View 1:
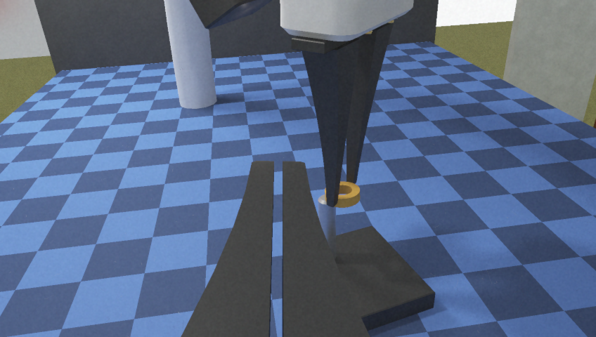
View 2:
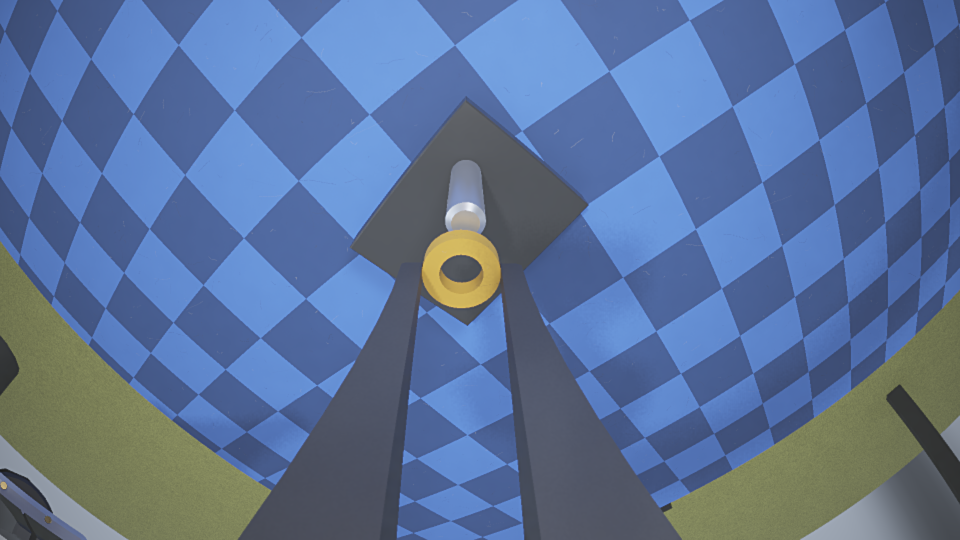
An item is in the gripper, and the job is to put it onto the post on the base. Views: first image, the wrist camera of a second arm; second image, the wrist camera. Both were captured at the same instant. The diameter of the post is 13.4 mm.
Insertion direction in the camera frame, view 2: [-0.03, -0.50, 0.87]
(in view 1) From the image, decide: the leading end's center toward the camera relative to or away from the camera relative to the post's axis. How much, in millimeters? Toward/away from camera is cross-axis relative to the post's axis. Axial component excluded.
7.0 mm toward
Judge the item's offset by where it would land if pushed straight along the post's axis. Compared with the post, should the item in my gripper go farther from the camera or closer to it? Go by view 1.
It should go farther from the camera.
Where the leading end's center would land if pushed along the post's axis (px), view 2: (461, 259)
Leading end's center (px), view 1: (342, 198)
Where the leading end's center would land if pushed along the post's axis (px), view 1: (342, 202)
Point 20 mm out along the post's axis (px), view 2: (465, 251)
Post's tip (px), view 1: (326, 197)
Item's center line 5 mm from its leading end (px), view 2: (461, 271)
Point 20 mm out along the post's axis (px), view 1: (326, 173)
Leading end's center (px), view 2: (461, 264)
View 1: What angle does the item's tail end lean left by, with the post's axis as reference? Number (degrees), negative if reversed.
2
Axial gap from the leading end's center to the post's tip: 3.2 mm
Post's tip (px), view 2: (465, 223)
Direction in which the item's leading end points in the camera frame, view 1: [0.07, 0.89, 0.45]
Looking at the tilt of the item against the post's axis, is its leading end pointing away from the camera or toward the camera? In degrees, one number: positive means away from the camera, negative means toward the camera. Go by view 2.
2
